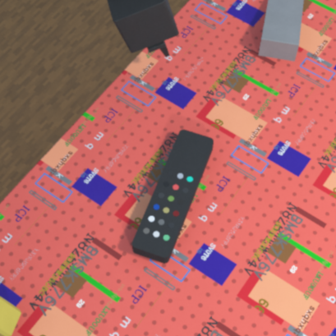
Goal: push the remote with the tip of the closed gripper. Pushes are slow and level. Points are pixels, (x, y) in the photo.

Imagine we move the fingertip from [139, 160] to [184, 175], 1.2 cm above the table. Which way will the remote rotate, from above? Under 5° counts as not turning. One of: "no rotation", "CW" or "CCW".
CW
